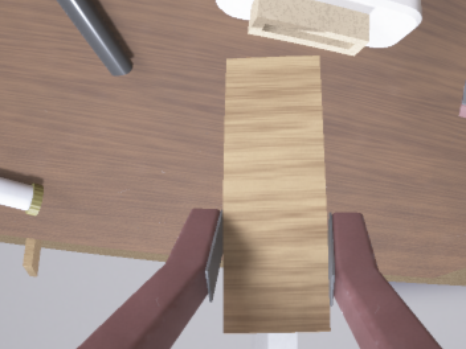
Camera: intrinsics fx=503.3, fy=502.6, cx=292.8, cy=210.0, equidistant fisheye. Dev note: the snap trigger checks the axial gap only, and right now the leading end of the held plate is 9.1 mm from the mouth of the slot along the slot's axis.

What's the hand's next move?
Swing the held plate's back end 5° left and 5° away from the camera, pivoting on its leading end. Roll it 20° clockwise, as seen from its back end. Move the held plate 10.5 mm right and 0.6 mm away from the camera. Then guide it straight in.
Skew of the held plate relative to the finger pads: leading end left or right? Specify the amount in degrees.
3° left
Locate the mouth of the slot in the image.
(308, 36)
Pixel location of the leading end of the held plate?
(273, 59)
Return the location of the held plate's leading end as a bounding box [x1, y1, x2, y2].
[226, 55, 319, 63]
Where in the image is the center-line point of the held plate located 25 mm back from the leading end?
(273, 134)
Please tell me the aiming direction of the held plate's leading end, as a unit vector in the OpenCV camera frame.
[-0.02, -0.97, 0.23]
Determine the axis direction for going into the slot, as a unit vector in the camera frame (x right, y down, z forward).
[0.06, -0.99, 0.15]
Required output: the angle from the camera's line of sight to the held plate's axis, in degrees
59
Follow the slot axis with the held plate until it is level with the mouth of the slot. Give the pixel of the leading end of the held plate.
(275, 33)
